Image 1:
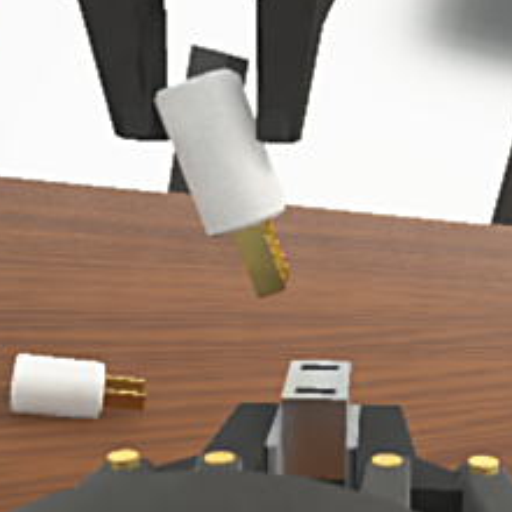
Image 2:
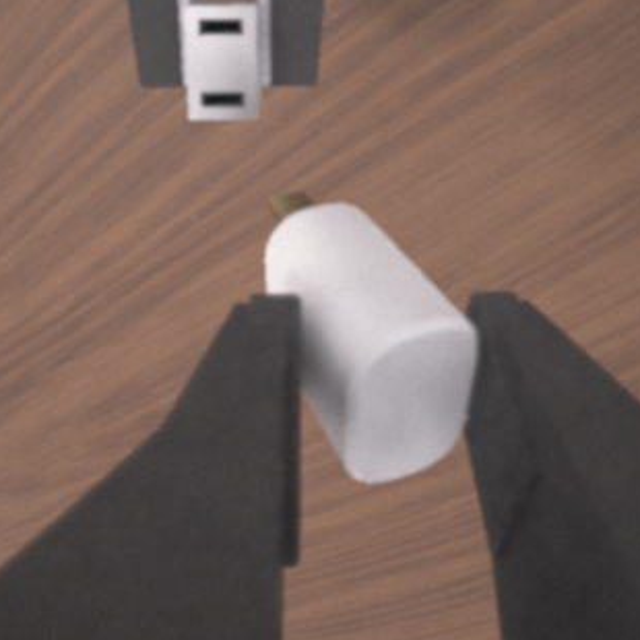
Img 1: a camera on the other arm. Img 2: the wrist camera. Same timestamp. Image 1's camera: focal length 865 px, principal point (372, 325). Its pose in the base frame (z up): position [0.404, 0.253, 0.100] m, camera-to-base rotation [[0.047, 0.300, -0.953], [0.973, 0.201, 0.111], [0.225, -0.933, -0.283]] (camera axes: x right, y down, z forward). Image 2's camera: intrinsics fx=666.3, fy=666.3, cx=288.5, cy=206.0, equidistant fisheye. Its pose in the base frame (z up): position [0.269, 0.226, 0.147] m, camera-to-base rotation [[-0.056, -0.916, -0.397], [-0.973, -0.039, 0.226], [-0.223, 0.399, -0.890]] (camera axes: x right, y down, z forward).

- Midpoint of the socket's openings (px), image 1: (317, 378)
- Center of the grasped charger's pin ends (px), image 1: (275, 288)
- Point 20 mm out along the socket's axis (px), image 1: (317, 277)
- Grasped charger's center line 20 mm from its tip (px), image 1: (242, 200)
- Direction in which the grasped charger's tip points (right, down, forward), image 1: [0.33, 0.92, 0.22]
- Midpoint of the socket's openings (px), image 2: (221, 63)
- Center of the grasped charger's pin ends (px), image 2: (285, 230)
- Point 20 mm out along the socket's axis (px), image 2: (206, 91)
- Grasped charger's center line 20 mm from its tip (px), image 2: (330, 294)
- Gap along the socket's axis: 10.9 mm
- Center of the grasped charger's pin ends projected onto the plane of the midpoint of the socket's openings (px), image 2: (286, 205)
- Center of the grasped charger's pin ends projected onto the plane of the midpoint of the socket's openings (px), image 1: (276, 335)
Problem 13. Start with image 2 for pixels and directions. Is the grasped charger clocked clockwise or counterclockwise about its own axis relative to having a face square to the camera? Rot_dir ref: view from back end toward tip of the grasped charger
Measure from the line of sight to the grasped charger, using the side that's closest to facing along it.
Clockwise
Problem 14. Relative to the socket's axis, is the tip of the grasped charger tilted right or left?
Left
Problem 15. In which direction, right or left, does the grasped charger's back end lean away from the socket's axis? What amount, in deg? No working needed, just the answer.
Right, 20°
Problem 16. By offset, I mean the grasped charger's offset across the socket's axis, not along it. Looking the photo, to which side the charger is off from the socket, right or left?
Right
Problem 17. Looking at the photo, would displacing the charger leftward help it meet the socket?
Yes
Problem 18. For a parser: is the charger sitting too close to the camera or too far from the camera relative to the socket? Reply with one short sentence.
It is too far from the camera.
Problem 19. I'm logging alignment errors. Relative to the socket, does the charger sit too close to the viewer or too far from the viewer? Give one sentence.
It sits too far from the viewer.
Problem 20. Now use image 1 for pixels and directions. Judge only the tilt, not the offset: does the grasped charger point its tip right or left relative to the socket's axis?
Right
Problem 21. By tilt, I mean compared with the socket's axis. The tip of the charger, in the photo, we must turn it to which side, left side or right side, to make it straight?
left
